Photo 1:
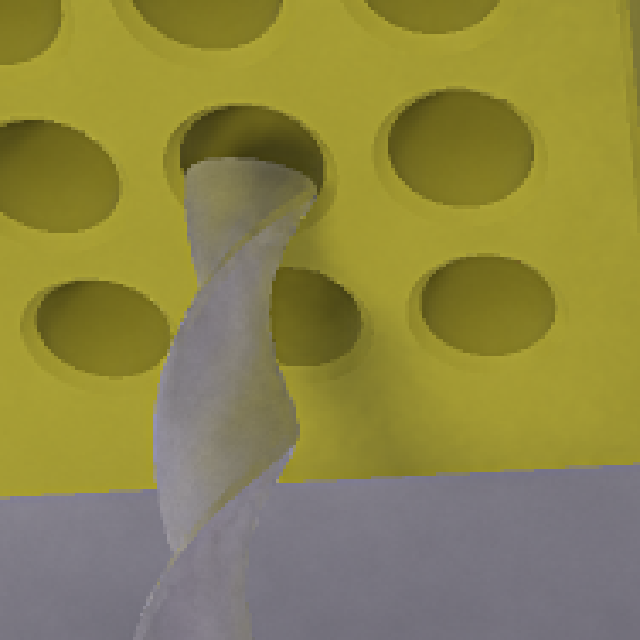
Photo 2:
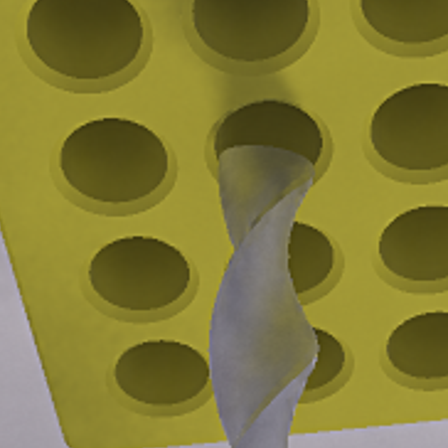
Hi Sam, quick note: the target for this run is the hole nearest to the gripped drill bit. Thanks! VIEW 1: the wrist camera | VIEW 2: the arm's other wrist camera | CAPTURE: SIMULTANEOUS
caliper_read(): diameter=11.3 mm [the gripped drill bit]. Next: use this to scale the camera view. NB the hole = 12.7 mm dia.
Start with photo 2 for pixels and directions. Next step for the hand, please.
Tilt the gripped drill bit's back end 3° right, pivoting on its leading end. Then guide it straight in.
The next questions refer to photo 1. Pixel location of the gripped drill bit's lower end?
(251, 182)
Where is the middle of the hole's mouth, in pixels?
(251, 173)
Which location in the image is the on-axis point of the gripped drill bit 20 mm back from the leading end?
(234, 347)
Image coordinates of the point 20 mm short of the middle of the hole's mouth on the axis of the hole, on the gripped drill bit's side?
(222, 335)
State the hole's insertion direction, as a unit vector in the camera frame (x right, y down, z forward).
[0.02, -0.77, 0.63]
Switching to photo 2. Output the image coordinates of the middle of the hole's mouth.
(268, 151)
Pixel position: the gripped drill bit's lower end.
(266, 163)
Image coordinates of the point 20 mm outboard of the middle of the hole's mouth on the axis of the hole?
(275, 267)
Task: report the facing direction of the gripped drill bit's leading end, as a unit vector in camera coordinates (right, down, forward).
[0.01, -0.69, 0.73]
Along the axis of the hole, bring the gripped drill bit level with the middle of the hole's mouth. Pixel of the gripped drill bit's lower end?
(266, 154)
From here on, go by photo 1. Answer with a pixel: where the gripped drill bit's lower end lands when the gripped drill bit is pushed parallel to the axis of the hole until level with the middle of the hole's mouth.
(254, 169)
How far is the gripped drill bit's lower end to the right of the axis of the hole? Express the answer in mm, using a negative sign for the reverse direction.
0
